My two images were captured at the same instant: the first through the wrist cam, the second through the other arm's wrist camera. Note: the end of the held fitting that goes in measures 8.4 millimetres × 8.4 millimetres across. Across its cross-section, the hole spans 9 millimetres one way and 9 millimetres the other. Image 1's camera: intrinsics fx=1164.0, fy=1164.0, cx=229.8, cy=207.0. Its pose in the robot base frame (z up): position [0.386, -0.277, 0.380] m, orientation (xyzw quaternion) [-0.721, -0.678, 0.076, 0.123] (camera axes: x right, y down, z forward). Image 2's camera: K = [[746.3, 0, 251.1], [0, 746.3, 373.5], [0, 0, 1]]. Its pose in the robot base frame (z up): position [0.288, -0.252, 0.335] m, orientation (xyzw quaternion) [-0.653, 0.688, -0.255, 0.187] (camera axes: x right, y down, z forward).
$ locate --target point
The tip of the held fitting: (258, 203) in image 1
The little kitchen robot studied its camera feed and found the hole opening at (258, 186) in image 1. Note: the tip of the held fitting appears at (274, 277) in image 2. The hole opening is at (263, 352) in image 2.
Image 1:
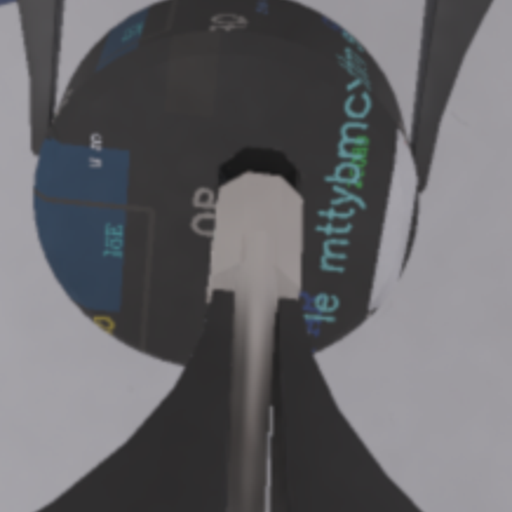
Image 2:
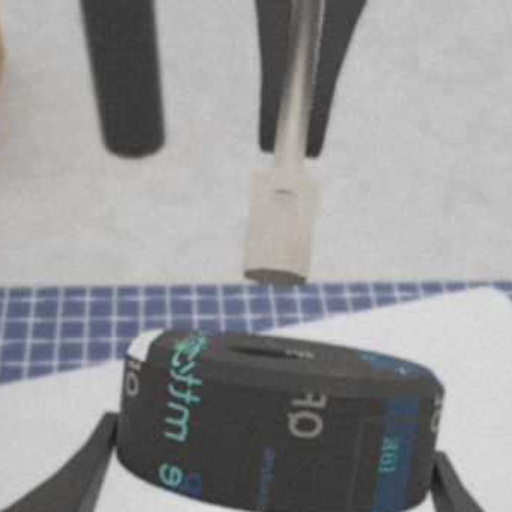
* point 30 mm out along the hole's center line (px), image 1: (254, 341)
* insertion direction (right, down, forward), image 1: [0.03, -0.47, 0.88]
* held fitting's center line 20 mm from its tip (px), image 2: (292, 127)
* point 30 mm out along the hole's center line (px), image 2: (292, 117)
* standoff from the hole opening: 9.9 mm
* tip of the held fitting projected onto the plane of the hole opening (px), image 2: (264, 355)
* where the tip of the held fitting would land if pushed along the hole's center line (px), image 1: (260, 161)
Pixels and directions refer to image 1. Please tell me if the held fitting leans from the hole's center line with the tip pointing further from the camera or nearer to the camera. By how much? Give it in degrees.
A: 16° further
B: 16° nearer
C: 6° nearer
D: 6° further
B
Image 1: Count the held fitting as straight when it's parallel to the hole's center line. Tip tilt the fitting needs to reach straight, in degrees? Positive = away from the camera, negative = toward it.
+16°
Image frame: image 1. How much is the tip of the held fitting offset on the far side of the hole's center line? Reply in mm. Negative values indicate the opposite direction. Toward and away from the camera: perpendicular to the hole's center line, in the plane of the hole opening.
-3.1
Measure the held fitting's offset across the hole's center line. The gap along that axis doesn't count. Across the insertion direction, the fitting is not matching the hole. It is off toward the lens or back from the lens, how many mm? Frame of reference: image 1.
Toward the lens, 3.1 mm.
